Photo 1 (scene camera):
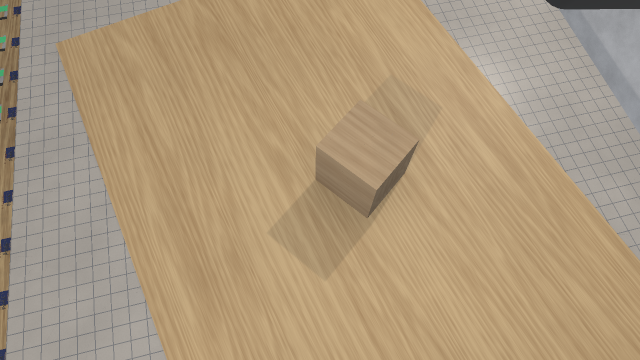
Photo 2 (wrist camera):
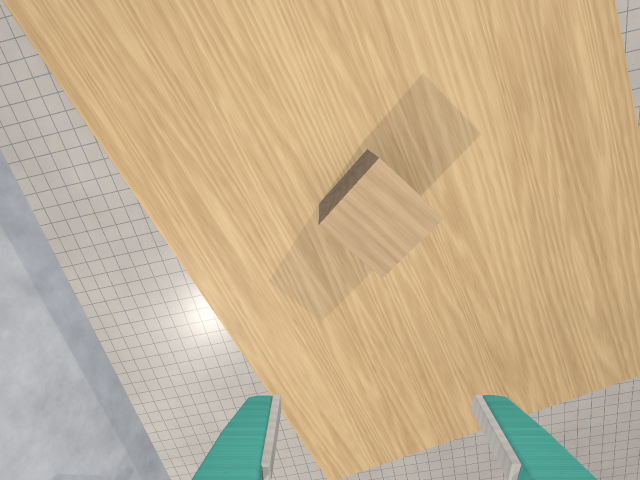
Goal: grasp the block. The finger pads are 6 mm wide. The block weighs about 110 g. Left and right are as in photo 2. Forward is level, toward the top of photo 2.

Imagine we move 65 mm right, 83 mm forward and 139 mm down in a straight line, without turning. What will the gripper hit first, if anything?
Nothing
